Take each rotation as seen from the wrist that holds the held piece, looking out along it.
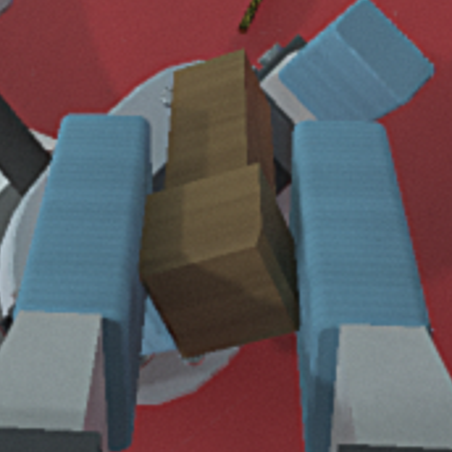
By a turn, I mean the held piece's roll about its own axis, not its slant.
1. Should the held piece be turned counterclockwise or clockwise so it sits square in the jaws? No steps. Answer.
clockwise
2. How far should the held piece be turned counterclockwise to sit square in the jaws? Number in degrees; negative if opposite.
-22
